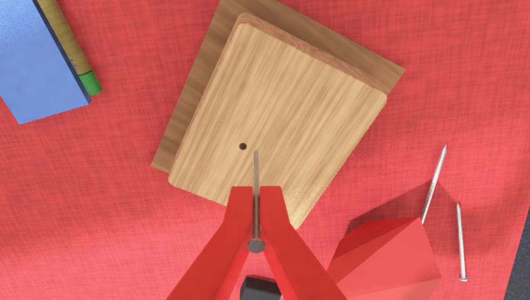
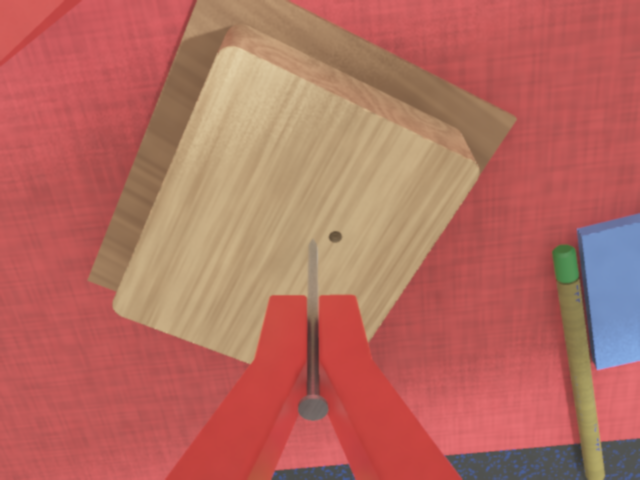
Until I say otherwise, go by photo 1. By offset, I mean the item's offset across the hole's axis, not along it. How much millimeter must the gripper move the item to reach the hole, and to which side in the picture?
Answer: 6.5 mm to the left
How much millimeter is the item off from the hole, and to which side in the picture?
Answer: 6.5 mm to the right
